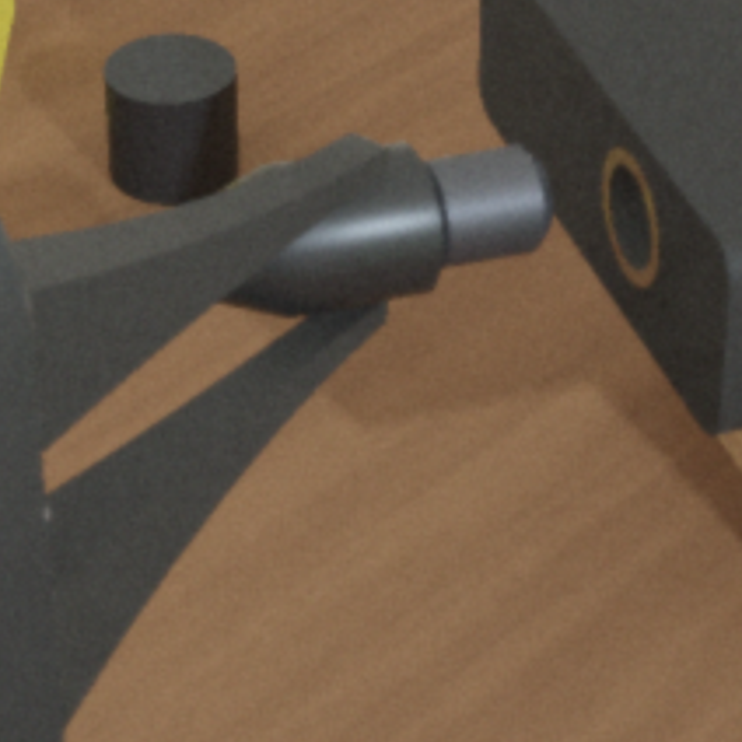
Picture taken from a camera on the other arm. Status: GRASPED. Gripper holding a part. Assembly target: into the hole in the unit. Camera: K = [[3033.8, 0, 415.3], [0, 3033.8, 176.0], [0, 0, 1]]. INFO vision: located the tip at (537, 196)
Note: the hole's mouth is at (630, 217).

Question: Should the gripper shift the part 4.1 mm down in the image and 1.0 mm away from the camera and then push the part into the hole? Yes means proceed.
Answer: No. Swing the part's tail end 3.0° away from the camera, pivoting on its tip. Then make that move, and push it straight in.
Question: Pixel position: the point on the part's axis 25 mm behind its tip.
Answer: (313, 235)
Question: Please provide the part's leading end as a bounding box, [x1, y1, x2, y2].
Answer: [522, 158, 553, 233]
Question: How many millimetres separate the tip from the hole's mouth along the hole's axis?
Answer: 10.1 mm
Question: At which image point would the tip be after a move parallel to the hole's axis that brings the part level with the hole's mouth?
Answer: (626, 179)
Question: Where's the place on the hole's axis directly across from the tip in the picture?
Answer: (542, 235)
